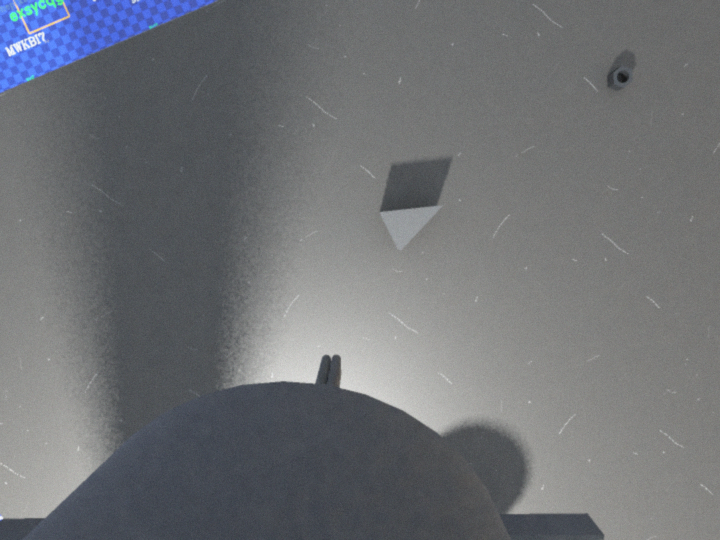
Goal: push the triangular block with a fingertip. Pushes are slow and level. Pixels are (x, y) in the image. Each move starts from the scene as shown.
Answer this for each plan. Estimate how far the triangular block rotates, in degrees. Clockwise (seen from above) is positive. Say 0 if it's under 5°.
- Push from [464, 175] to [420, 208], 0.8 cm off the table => 12
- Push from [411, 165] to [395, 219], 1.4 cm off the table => -27
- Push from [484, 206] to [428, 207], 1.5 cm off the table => -13
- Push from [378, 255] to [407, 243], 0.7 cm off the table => -30
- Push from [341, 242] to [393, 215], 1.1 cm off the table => 26
